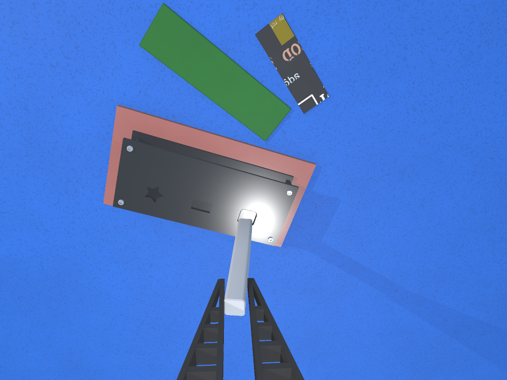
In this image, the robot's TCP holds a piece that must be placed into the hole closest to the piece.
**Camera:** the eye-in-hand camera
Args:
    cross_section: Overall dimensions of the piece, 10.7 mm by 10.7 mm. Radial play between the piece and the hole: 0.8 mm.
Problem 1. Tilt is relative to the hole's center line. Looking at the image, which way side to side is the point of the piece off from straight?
Right
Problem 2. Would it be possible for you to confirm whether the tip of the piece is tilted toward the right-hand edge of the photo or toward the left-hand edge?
It is tilted toward the right-hand edge.
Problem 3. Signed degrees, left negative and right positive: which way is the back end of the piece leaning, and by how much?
-5.5°
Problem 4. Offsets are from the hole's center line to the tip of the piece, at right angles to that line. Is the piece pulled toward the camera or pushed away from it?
pushed
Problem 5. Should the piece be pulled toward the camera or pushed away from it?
pulled
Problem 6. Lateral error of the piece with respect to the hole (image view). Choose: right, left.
Left
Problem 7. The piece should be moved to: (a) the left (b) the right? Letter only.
b
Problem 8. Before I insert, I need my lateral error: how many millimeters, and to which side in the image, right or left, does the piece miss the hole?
2 mm, left
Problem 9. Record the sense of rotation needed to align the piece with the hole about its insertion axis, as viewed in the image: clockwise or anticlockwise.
clockwise
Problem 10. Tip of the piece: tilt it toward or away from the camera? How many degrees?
Toward, 1.9°
